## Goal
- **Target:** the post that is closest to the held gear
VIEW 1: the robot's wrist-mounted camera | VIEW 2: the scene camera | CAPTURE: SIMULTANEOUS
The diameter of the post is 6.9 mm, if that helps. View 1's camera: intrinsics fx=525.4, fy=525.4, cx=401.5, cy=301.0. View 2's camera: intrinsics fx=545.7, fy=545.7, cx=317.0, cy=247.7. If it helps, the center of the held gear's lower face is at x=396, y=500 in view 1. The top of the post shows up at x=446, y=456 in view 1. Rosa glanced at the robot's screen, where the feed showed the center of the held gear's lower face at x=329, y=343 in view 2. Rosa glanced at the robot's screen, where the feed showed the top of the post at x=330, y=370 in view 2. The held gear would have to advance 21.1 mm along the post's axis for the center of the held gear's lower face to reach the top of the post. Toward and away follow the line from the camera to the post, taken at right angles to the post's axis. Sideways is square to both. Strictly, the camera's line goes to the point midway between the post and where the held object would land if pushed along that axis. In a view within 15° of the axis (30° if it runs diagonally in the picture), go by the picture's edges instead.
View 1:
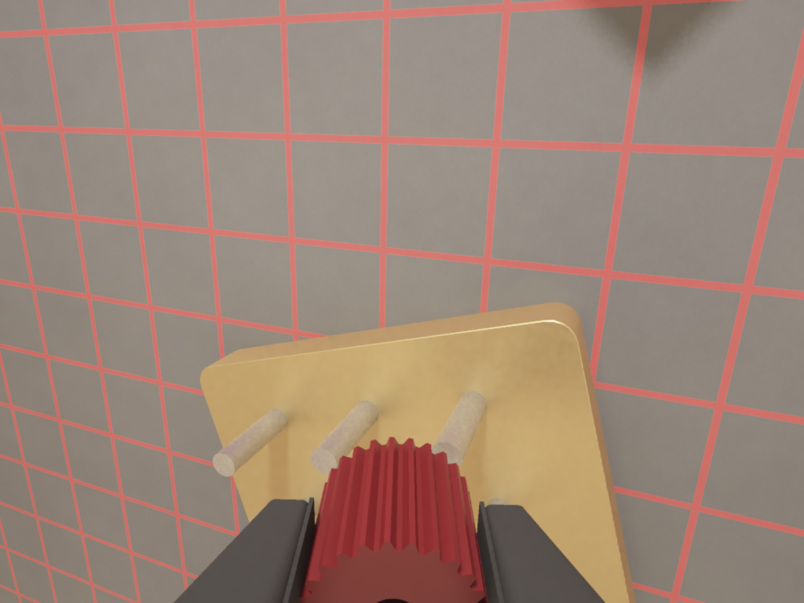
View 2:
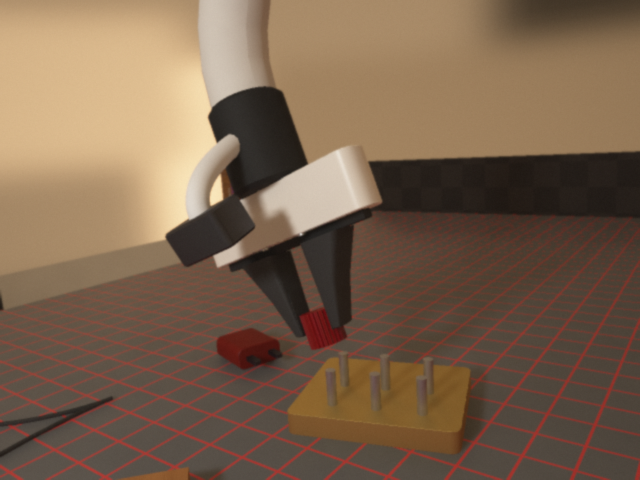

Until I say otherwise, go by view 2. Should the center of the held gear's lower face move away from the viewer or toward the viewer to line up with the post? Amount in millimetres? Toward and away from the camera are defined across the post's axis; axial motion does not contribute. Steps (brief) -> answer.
View 2: leading end at x=329, y=343, post at x=330, y=370
View 1: leading end at x=396, y=500, post at x=446, y=456
Let g be the gap along the axis, d the offset away from view 2's camera, and s the offset to the right in view 2
s ≈ 0.4 mm
In view 2 it looks 17.4 mm out along the axis: 0.92 g + 0.4 d = 17.4
In view 1 it looks -4.2 mm across the axis (right is positive): 0.83 d - 0.56 s = -4.2
Solving: g = 21.0 mm, d = -4.8 mm
Final answer: Away, 4.8 mm

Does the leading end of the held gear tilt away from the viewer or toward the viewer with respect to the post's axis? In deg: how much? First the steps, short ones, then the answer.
Leading end at x=329, y=343
20 mm back along its center line: x=319, y=314
If it were straight, that would be at x=327, y=314
The difference has a component of 2.0 px away from the viewer
At about 0.47 px/mm, that's 2.0 / 0.47 = 4.3 mm
Its back end leans asin(4.3 / 20) = 12° that way, so its leading end points toward the viewer
Final answer: Toward, 12 deg

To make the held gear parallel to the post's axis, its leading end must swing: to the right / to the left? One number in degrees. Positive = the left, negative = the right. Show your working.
Leading end at x=329, y=343
20 mm back along its center line: x=319, y=314
If it were straight, that would be at x=327, y=314
The difference has a component of 8.3 px to the left
At about 1.52 px/mm, that's 8.3 / 1.52 = 5.5 mm
Its back end leans asin(5.5 / 20) = 16° that way, so its leading end points to the right
Final answer: 16
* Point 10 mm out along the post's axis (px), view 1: x=431, y=485
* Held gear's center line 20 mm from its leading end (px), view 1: x=393, y=598
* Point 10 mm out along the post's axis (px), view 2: x=329, y=356
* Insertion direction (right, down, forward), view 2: [0.06, 0.98, 0.19]
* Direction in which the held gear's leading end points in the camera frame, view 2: [0.33, 0.94, -0.04]
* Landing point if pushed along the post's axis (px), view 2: x=331, y=372
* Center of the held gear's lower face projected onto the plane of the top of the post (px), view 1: x=432, y=438

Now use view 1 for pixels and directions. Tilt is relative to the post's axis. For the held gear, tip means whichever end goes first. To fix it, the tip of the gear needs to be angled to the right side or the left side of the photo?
It needs to be angled to the right side.

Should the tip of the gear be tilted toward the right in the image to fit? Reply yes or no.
yes
